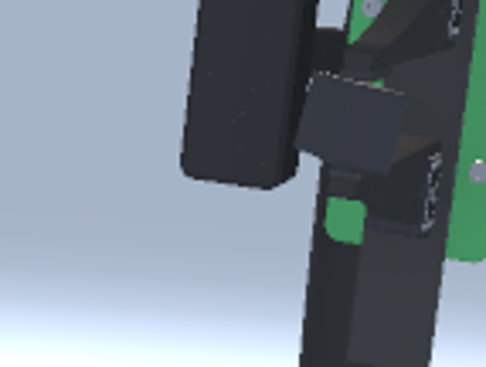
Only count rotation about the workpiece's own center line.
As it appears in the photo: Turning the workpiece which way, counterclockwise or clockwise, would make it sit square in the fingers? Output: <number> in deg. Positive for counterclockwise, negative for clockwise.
8
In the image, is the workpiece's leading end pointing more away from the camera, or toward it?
Toward
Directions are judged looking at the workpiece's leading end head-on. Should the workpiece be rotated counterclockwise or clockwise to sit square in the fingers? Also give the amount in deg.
8 deg counterclockwise
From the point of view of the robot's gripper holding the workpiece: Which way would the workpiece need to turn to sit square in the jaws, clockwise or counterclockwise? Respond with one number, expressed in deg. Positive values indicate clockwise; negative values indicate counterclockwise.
8
